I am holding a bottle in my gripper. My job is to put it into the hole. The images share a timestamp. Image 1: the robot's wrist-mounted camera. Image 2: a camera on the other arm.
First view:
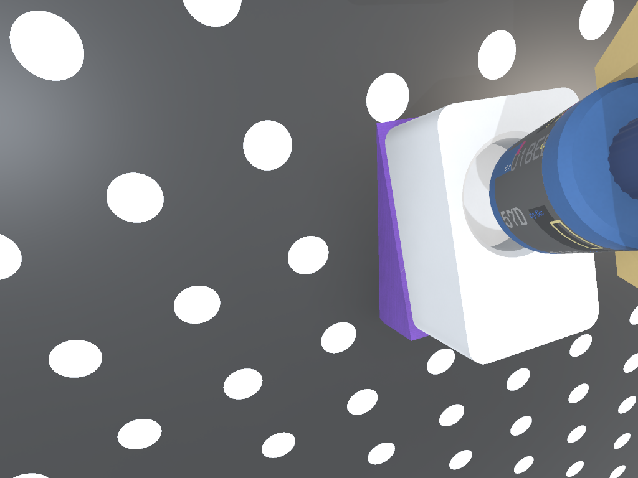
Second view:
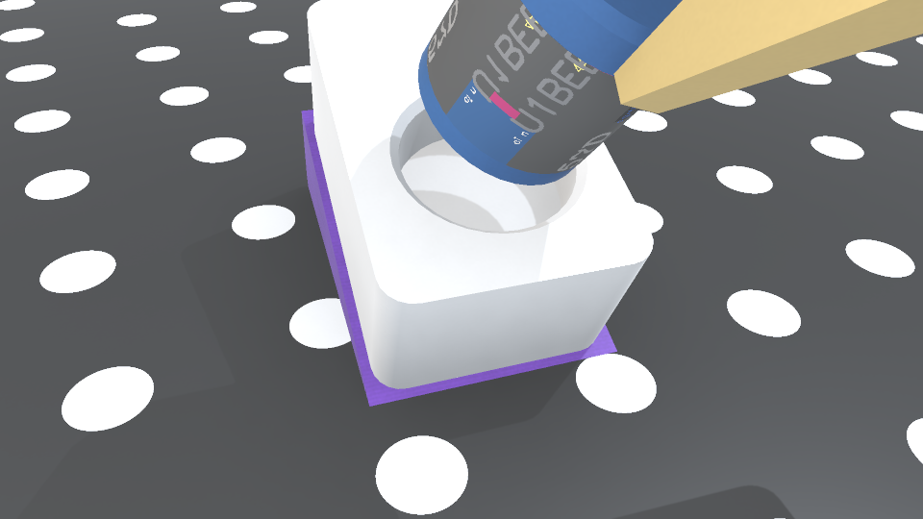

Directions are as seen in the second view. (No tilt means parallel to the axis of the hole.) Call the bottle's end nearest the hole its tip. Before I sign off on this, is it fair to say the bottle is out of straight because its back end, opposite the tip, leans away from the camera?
No
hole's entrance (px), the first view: (516, 195)
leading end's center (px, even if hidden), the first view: (547, 194)
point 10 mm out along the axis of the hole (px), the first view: (539, 194)
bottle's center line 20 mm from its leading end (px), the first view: (586, 181)
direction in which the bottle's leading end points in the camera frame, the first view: [0.03, 0.06, 1.00]
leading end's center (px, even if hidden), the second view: (501, 108)
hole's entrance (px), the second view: (490, 152)
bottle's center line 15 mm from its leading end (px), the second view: (539, 61)
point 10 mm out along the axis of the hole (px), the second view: (498, 119)
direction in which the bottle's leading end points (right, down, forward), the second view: [-0.44, 0.40, 0.81]
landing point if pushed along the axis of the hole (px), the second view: (490, 152)
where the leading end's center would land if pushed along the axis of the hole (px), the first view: (516, 195)
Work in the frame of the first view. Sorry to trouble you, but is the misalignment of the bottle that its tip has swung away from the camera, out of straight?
Yes
